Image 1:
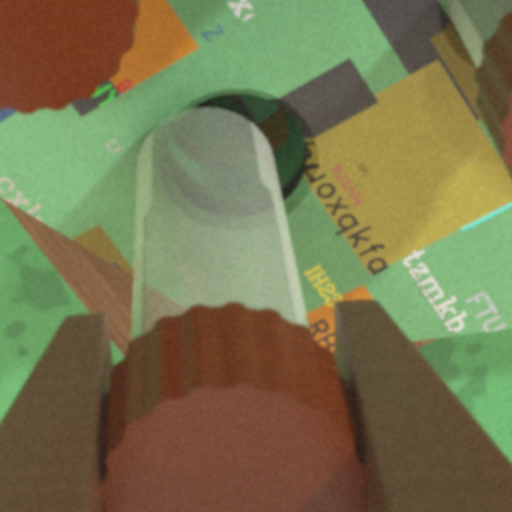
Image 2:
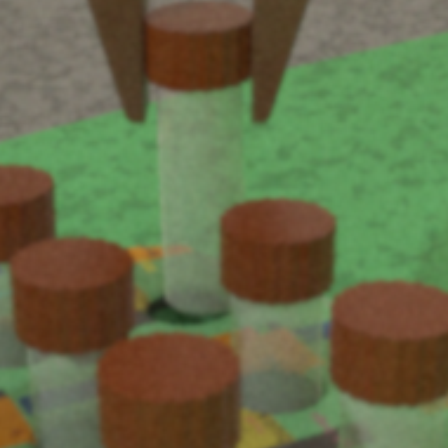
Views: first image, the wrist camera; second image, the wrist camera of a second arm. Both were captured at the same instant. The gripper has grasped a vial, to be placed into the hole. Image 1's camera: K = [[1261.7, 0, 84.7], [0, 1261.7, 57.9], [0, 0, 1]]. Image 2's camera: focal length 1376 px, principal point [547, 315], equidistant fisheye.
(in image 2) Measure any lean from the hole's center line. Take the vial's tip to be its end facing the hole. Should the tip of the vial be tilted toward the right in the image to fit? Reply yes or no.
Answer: no

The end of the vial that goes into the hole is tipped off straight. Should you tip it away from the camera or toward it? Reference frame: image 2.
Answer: toward

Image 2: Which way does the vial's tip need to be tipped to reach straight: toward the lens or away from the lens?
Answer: Toward the lens, by 2.5°.

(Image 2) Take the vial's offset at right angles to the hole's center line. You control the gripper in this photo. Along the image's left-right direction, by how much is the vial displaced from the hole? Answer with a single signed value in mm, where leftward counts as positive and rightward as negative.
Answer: -3.7 mm

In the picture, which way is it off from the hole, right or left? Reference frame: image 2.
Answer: right
